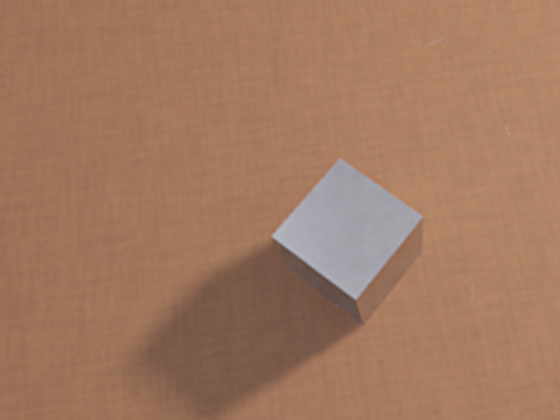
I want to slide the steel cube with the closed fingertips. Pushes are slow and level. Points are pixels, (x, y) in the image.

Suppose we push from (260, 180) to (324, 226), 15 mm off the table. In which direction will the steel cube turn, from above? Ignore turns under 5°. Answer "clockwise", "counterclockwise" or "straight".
straight
